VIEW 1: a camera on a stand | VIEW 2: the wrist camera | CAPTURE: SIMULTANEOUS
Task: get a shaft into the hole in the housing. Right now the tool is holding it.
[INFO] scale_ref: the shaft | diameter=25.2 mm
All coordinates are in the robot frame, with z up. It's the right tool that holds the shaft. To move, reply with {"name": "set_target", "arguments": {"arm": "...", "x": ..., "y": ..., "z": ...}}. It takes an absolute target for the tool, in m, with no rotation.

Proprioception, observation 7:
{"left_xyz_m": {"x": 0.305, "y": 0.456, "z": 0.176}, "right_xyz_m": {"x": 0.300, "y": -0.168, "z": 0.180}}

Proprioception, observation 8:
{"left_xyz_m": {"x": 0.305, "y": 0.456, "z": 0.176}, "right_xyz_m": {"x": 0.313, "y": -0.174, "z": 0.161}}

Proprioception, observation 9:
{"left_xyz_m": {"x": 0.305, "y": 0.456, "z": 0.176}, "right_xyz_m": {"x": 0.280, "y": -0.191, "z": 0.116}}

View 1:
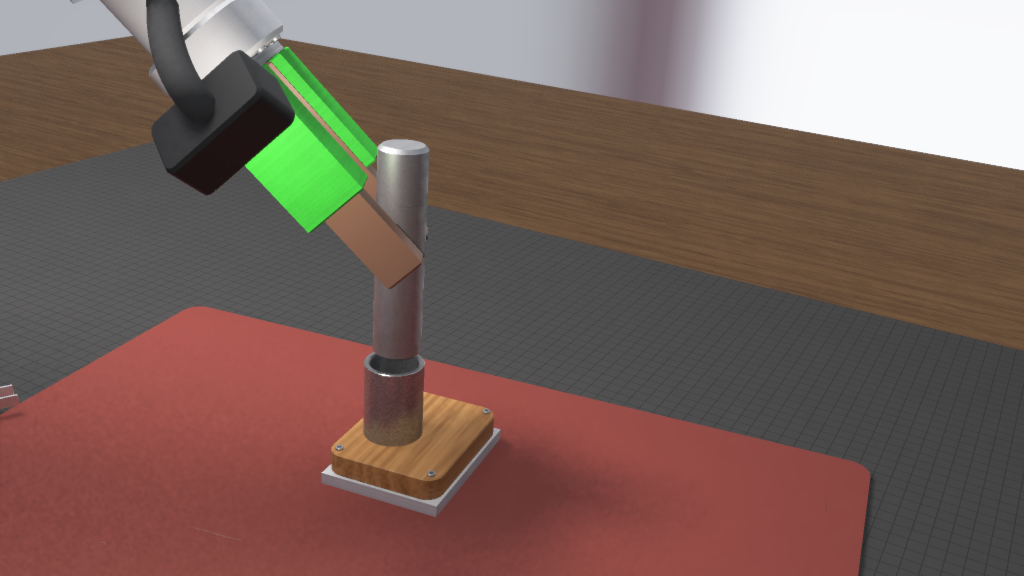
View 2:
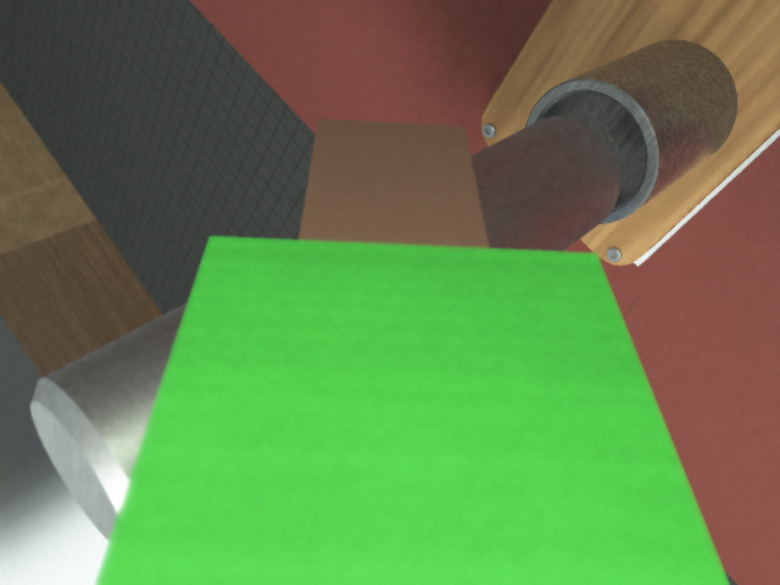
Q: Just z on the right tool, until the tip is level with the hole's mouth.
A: {"name": "set_target", "arguments": {"arm": "right", "x": 0.280, "y": -0.191, "z": 0.112}}
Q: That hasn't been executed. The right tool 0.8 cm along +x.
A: {"name": "set_target", "arguments": {"arm": "right", "x": 0.288, "y": -0.191, "z": 0.116}}
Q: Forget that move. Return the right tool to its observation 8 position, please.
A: {"name": "set_target", "arguments": {"arm": "right", "x": 0.313, "y": -0.174, "z": 0.161}}
